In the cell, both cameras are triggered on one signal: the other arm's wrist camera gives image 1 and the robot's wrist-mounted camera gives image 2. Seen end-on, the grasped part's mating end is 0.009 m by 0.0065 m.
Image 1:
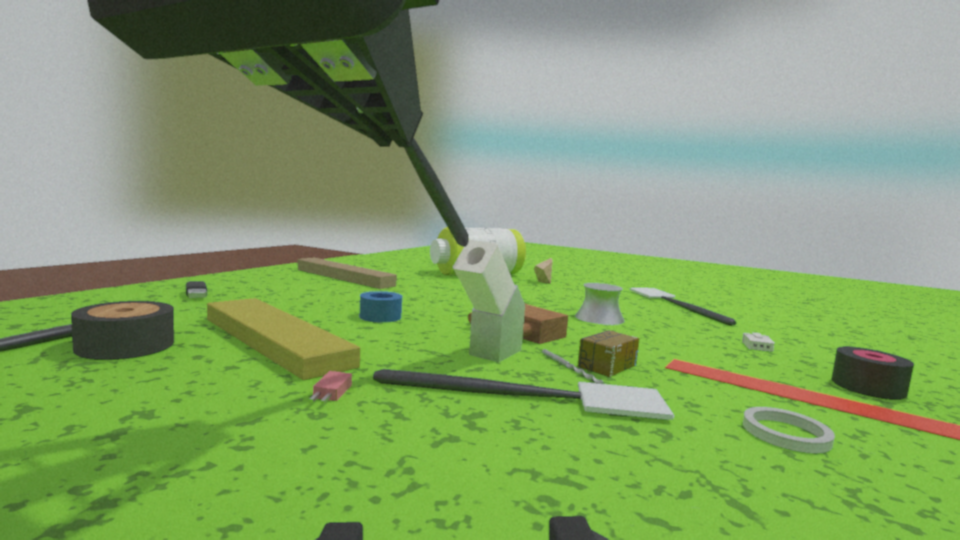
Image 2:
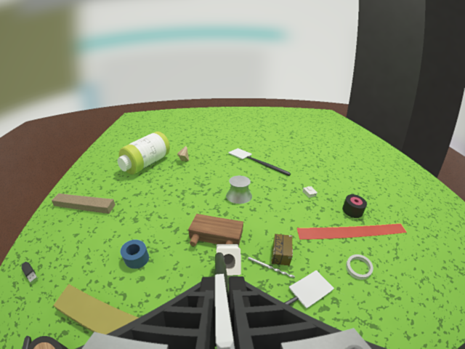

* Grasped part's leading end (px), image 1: (465, 243)
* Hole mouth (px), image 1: (475, 255)
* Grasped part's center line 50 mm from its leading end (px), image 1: (429, 179)
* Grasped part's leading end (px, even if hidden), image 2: (219, 256)
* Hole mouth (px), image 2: (228, 261)
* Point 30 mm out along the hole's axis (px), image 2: (229, 267)
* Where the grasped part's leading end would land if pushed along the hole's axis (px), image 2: (219, 256)
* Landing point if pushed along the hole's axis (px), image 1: (467, 248)

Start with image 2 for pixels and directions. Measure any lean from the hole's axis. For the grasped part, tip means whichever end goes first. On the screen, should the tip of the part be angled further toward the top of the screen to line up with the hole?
No

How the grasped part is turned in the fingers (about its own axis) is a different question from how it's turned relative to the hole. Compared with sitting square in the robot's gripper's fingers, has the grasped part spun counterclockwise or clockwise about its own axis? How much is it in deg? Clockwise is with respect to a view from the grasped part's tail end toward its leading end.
Counterclockwise, 6°

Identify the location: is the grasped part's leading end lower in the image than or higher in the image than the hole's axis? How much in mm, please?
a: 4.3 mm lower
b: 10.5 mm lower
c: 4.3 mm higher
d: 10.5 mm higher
c

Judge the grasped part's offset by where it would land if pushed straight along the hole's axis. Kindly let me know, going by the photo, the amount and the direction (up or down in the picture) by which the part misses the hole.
Up, 4.3 mm

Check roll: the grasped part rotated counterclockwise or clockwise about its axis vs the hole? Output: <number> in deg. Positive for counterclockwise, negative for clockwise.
+6

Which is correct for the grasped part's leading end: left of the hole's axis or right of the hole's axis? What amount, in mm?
Left, 7.1 mm

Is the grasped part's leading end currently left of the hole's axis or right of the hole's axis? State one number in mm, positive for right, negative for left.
-7.1

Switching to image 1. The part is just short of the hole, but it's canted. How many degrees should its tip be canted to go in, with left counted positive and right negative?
+3°

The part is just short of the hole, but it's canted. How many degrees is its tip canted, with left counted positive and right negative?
-3°
